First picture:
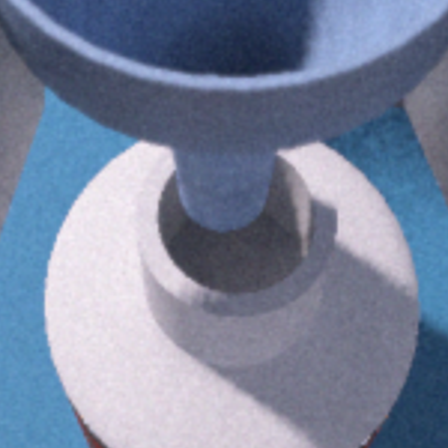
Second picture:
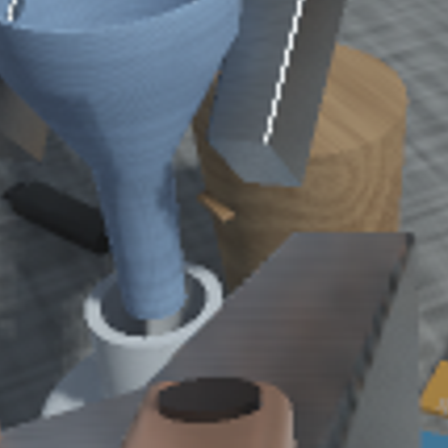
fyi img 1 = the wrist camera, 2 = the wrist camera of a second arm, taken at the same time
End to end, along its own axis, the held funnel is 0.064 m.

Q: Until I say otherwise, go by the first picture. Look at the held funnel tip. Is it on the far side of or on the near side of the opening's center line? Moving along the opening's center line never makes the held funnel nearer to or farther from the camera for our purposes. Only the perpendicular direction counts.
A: Far side
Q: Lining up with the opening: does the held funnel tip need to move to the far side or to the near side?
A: Near side
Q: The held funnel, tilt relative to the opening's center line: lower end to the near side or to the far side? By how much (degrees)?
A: 0°
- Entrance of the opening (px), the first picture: (236, 214)
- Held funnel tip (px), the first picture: (223, 188)
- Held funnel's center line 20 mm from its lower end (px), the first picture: (225, 114)
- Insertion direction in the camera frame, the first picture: [0.00, 0.57, 0.82]
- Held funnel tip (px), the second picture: (155, 300)
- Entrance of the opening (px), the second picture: (153, 301)
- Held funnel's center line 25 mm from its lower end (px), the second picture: (135, 182)
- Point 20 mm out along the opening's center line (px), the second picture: (137, 209)
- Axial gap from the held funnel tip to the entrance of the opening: 2 mm
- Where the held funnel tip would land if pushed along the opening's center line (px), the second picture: (156, 311)
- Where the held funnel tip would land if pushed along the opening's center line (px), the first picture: (223, 196)
